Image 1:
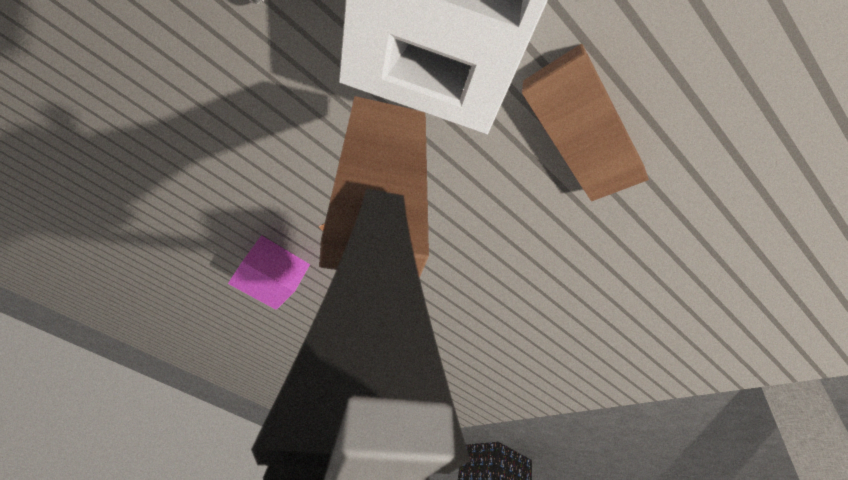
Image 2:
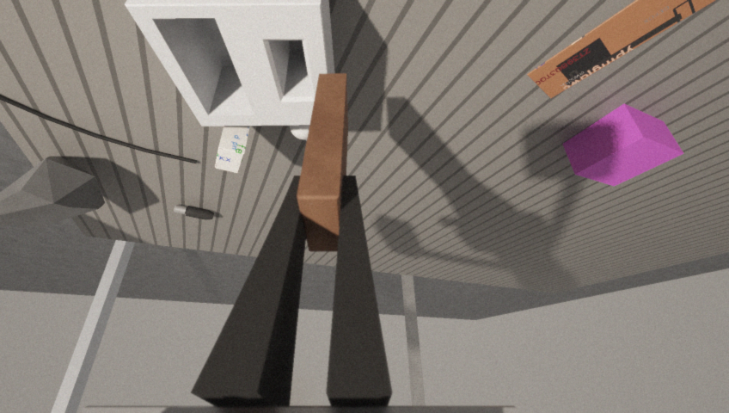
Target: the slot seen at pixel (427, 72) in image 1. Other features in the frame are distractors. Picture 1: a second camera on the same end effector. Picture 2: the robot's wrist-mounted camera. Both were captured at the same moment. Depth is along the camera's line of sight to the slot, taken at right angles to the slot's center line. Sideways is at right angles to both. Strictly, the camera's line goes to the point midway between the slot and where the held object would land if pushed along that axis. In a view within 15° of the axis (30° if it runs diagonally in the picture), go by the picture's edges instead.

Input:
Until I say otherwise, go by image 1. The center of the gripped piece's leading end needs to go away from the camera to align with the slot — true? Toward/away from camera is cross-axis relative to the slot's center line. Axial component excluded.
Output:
No

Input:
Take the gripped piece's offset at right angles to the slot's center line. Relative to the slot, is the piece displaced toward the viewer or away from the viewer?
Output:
Away from the viewer

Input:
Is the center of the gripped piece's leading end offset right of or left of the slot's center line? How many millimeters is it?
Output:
5.7 mm left

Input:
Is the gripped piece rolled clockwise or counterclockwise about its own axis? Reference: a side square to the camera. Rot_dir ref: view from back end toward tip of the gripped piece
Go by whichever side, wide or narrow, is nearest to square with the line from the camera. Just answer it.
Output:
Clockwise

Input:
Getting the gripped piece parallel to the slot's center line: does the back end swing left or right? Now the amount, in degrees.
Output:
12 deg left

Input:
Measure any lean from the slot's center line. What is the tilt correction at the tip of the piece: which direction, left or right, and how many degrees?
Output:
Right, 12°
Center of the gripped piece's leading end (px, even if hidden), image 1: x=388, y=116
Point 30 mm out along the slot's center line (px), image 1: x=411, y=102
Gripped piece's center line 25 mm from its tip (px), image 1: x=384, y=147
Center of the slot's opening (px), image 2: x=291, y=73
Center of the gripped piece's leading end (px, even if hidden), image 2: x=334, y=101
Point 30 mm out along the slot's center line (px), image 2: x=286, y=115
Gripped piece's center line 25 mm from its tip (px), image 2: x=332, y=128
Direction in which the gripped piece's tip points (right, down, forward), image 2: [0.00, -0.75, 0.67]
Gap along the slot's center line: 8.9 mm
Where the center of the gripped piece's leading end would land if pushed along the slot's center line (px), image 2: x=335, y=90
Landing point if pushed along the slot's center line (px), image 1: x=393, y=108
